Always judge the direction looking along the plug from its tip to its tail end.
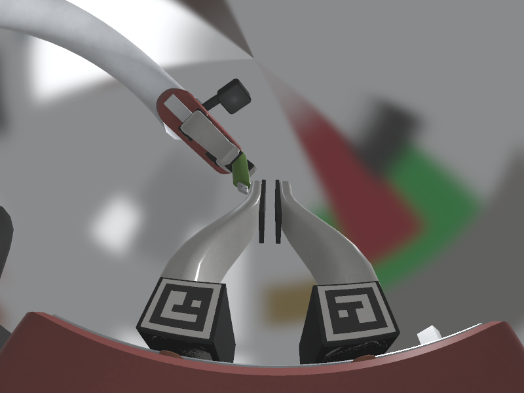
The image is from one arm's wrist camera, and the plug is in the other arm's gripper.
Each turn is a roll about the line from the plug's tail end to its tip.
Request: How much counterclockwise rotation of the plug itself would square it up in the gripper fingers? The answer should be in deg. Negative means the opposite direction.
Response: -15
